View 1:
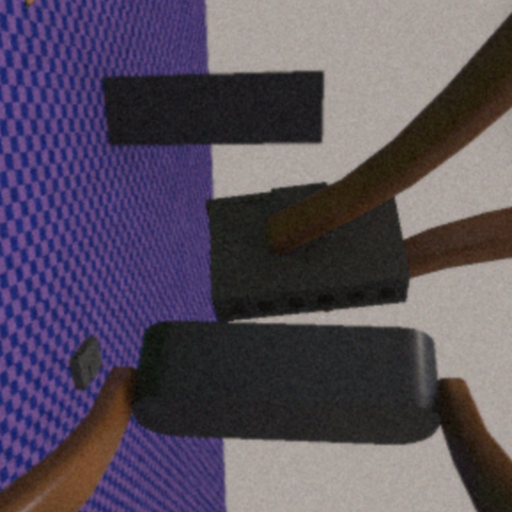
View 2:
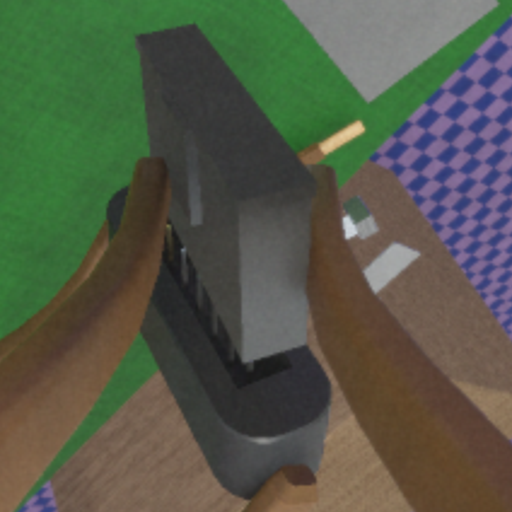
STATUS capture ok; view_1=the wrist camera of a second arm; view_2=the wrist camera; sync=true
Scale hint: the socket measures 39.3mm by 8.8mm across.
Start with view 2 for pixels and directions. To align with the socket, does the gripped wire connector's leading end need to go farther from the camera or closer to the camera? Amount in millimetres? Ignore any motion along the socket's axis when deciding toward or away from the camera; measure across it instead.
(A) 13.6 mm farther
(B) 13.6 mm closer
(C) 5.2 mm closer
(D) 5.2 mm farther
D

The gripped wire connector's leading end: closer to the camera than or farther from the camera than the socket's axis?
closer

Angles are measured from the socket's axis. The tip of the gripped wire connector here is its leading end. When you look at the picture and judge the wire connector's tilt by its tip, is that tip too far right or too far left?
The tip is too far right.

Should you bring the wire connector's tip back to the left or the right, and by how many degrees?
The left, 3°

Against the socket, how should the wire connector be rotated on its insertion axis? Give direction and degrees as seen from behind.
Anticlockwise 5°

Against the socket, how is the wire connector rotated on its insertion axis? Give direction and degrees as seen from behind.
Clockwise 5°

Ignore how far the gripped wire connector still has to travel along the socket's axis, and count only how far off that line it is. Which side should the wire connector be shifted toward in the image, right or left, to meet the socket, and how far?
Left, 2.2 mm

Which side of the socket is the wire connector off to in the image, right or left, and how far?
Right, 2.2 mm

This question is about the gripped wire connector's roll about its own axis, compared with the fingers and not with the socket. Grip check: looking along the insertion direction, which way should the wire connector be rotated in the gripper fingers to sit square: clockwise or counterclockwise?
Clockwise

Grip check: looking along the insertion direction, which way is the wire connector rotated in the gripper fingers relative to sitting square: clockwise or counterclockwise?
Counterclockwise

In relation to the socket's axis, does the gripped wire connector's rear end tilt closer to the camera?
no

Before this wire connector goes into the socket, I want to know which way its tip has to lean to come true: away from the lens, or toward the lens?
Away from the lens

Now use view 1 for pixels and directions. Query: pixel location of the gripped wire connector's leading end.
(310, 301)

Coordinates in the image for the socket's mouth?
(280, 348)

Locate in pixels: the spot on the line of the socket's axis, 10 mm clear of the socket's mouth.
(282, 305)

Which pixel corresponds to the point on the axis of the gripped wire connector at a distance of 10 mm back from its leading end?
(306, 262)

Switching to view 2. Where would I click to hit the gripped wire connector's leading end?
(221, 258)

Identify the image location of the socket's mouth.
(206, 281)

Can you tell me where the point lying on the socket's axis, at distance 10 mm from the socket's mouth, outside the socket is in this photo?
(206, 236)

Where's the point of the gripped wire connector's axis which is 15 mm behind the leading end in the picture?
(217, 172)

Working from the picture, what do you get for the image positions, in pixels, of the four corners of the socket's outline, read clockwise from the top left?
(133, 209), (181, 194), (293, 367), (237, 389)

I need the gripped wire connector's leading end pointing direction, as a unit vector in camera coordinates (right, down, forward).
[0.05, 0.79, 0.61]

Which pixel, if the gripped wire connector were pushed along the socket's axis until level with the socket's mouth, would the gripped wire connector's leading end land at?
(220, 308)

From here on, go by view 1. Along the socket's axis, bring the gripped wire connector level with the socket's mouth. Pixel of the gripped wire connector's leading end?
(309, 348)

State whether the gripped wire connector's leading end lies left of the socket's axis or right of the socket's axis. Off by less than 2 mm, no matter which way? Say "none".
right
